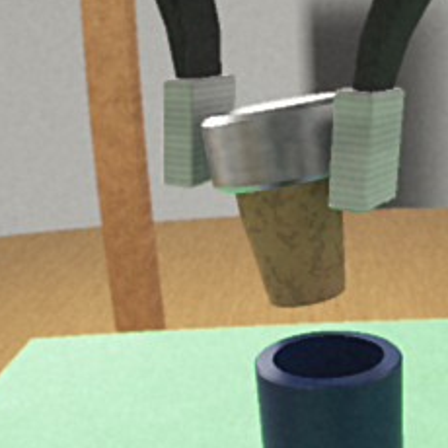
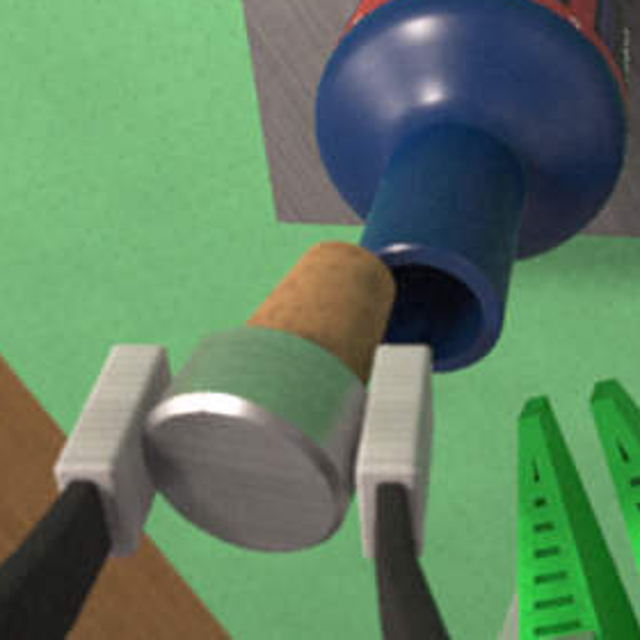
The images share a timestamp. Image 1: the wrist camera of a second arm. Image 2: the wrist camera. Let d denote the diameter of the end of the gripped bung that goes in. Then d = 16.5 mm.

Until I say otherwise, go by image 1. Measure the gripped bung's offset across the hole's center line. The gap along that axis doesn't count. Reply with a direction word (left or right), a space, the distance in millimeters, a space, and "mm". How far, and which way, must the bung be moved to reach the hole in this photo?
right 2.8 mm
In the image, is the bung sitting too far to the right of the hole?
No
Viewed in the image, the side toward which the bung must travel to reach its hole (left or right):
Right
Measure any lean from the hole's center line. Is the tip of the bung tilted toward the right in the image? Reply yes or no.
yes
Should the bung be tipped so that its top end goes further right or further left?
right
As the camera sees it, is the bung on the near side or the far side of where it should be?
the far side
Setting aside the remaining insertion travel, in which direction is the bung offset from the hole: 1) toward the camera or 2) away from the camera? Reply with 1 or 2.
2
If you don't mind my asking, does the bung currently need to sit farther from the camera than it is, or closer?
closer
